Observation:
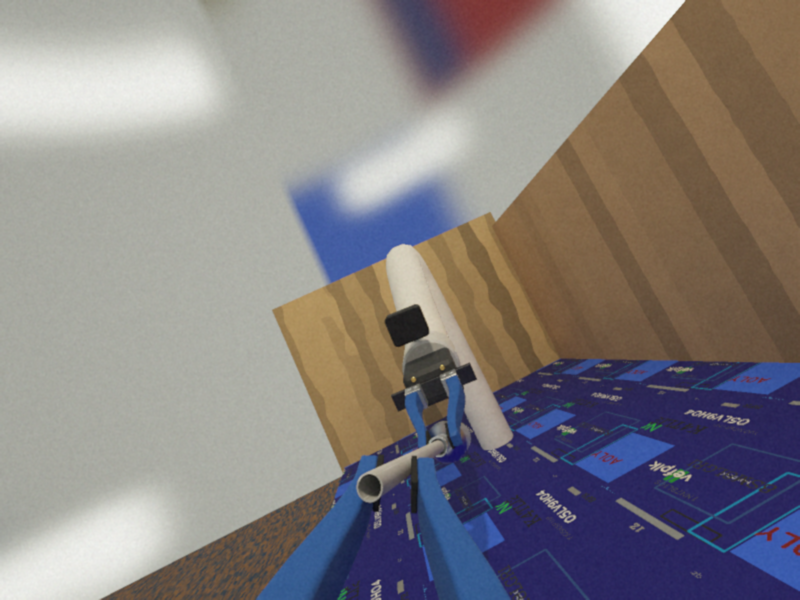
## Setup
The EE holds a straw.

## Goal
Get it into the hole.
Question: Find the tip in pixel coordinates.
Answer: (438, 446)
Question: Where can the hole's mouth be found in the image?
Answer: (438, 446)
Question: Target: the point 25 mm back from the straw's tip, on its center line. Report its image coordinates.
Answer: (433, 449)
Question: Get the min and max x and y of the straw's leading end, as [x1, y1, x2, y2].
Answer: [432, 440, 444, 452]
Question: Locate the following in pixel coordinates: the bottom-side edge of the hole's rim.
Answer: (438, 455)
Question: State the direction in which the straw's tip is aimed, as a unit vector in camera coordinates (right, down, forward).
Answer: [0.22, 0.29, 0.93]
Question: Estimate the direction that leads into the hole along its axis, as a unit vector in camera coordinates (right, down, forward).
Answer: [0.22, 0.29, 0.93]
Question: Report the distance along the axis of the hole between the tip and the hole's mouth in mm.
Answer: Can't tell exactly when looking along the axis: probably 0 to 27 mm. A side view would help.
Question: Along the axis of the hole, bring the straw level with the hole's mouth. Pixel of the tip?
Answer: (440, 445)
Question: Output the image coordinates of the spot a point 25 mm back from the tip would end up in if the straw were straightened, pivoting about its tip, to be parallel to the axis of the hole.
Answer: (433, 449)
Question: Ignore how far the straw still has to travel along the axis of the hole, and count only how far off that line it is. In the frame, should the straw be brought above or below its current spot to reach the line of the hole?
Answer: Below
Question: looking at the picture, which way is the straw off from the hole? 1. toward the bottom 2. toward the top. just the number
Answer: 2
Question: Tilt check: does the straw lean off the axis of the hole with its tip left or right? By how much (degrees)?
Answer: 0.0°
